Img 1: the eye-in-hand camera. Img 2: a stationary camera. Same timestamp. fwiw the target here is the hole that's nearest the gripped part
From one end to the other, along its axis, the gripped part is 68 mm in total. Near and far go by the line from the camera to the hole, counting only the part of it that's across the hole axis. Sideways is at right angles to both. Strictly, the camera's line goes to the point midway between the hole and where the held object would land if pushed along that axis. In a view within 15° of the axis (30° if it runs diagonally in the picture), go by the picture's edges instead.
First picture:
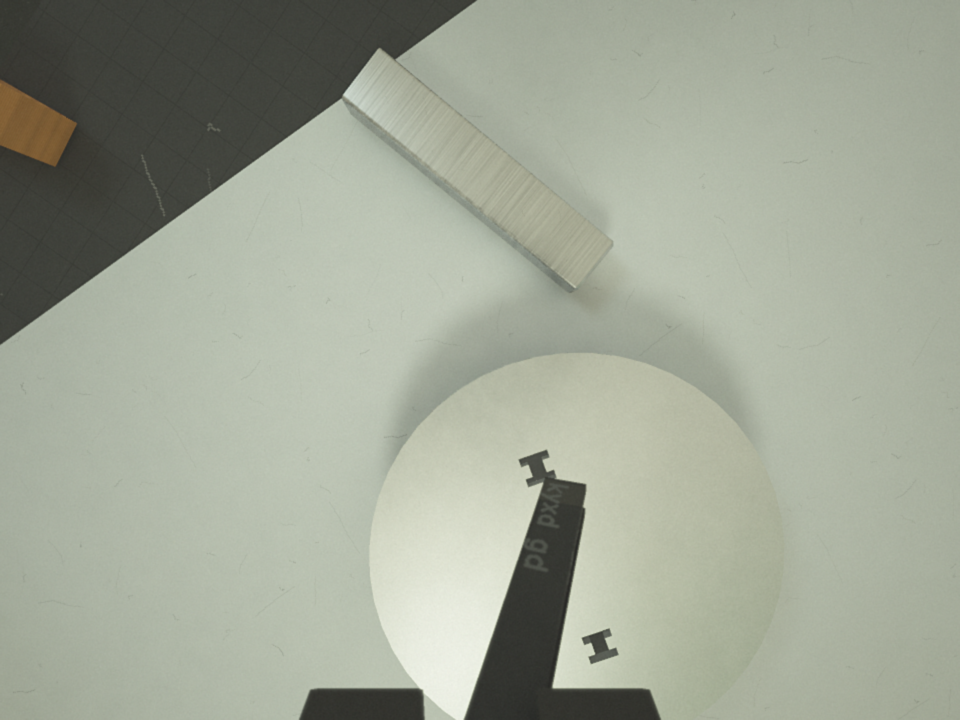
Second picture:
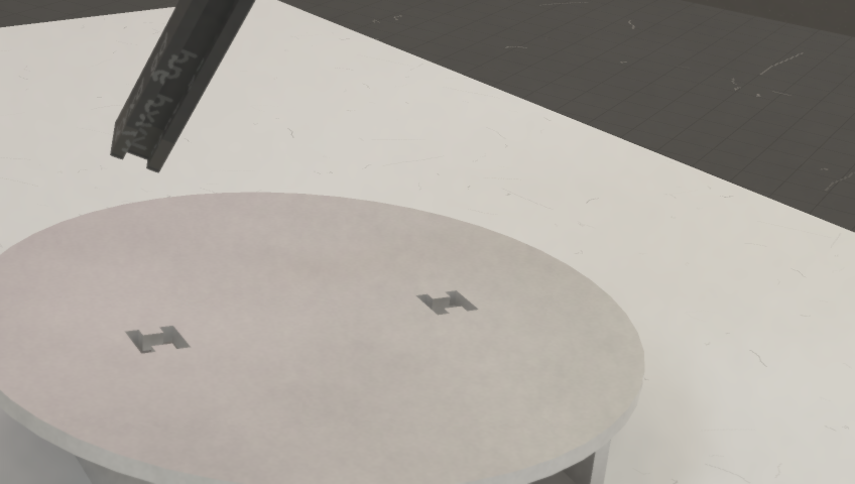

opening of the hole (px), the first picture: [537, 468]
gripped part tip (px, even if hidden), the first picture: [565, 494]
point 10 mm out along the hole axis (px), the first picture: [542, 479]
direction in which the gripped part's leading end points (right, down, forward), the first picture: [0.34, -0.40, 0.85]
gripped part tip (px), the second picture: [135, 149]
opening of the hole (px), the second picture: [157, 339]
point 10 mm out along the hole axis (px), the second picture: [160, 287]
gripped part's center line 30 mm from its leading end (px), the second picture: [207, 16]
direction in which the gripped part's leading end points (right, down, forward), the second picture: [-0.48, 0.66, 0.58]
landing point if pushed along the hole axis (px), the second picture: [128, 334]
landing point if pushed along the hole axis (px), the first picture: [542, 451]

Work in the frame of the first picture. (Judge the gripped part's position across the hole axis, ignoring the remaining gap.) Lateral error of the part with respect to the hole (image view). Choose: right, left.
Right

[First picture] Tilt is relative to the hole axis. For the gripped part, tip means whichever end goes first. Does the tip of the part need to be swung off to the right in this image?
No.

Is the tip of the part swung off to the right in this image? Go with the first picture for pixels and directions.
Yes.

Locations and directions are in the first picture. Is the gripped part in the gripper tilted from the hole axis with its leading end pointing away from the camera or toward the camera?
toward

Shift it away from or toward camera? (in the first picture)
Away

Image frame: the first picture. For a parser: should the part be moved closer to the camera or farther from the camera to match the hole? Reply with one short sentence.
It should be moved farther from the camera.

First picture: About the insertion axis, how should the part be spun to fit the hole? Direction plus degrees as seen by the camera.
CCW 19°

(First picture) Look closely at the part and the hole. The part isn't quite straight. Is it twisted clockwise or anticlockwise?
clockwise

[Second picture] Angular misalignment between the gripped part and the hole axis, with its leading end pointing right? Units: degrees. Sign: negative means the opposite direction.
-20

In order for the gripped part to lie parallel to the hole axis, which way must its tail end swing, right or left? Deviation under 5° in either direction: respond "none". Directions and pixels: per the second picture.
left

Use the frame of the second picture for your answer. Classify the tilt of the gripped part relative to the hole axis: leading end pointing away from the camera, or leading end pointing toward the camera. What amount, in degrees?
away, 21°

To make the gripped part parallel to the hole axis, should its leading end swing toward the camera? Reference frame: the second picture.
yes
